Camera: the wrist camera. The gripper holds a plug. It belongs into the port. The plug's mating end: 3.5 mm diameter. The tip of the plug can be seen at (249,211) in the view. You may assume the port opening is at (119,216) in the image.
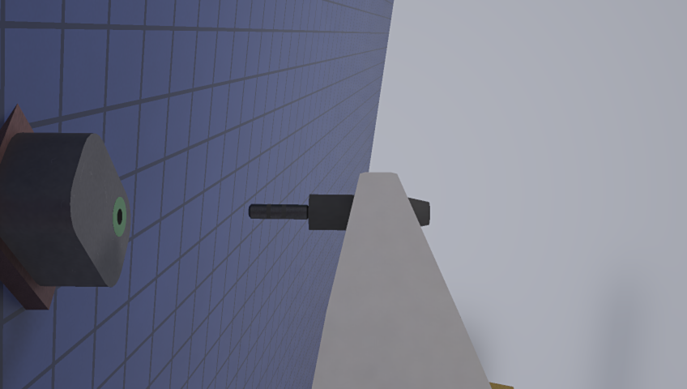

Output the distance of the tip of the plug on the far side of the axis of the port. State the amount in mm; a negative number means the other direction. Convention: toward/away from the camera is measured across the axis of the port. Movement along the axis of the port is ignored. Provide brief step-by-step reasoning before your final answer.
Leading end at (249,211), port at (119,216)
Gap along the axis ≈ 29.7 mm
Pushed straight in, it lands at (121,209)
Its miss has a component of 1.7 px further from the camera
Scale that way ≈ 1.44 px/mm
Offset = 1.7 / 1.44 = 1.2 mm
Answer: 1.2
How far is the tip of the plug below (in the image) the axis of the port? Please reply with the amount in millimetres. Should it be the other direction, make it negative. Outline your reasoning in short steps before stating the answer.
Leading end at (249,211), port at (119,216)
Gap along the axis ≈ 29.7 mm
Pushed straight in, it lands at (121,209)
Its miss has a component of 6.9 px toward the top of the picture
Scale that way ≈ 4.32 px/mm
Offset = 6.9 / 4.32 = 1.6 mm
Answer: -1.6
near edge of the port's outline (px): (116,216)
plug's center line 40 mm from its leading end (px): (421,213)
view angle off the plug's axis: 82 deg
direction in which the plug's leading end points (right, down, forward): [-1.00, -0.01, 0.00]
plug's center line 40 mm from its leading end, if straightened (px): (421,213)
